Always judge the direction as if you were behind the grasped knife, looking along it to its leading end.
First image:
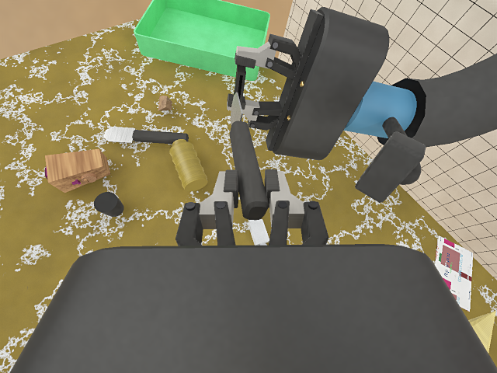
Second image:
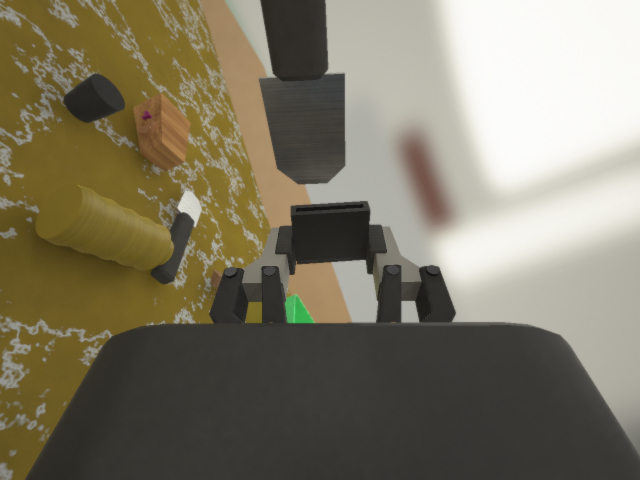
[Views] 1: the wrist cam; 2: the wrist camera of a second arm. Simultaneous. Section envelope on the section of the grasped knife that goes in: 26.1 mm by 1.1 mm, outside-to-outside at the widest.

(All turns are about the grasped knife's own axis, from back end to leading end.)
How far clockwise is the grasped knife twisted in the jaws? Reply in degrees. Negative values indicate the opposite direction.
15
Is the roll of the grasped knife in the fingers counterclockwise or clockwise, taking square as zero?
clockwise
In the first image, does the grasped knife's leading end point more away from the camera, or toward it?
away
